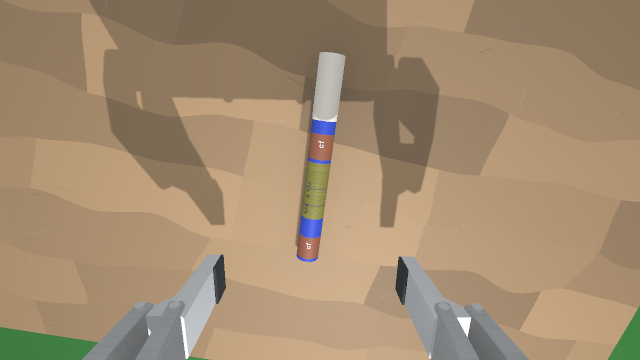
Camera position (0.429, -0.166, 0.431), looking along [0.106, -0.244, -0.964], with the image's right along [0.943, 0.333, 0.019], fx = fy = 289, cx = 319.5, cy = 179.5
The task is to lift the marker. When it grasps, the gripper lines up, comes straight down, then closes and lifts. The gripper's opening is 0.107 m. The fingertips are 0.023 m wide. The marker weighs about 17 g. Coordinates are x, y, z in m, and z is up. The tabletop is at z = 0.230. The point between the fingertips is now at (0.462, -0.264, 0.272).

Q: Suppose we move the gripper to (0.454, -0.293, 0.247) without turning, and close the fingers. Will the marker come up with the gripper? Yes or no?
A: No

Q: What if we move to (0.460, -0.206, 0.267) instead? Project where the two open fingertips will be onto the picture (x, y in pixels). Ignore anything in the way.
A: (249, 183) and (430, 185)
